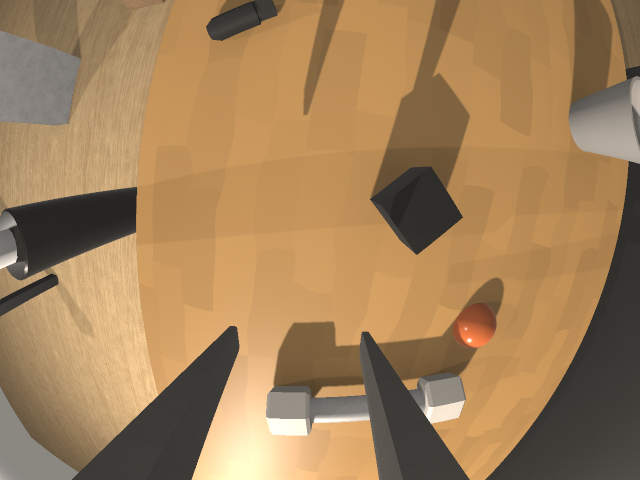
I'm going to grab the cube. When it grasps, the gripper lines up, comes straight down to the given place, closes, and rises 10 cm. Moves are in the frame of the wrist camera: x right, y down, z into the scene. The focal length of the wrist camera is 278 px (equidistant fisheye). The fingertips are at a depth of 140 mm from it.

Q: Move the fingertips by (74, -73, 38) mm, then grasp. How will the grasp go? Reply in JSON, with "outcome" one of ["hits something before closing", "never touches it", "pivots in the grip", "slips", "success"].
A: {"outcome": "success"}
